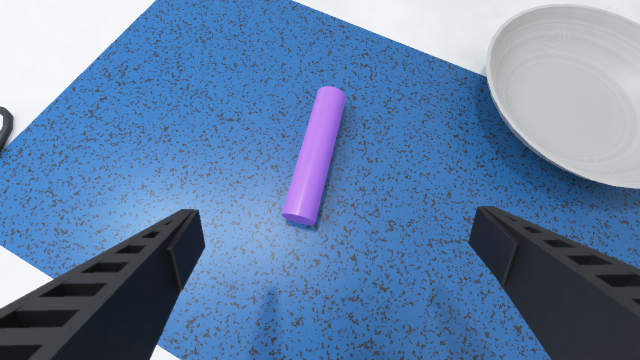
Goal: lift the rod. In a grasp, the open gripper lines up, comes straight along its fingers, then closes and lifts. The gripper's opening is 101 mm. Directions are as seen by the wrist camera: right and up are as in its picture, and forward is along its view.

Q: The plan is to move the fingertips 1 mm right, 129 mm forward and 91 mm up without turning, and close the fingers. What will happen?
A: It's held firmly, and lifts cleanly.

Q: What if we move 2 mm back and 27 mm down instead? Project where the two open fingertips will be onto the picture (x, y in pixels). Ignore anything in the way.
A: (201, 304) and (475, 299)

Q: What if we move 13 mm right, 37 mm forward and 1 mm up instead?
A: (257, 214) and (459, 212)

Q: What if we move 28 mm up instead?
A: (202, 152) and (471, 151)

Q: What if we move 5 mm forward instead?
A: (207, 225) and (465, 222)
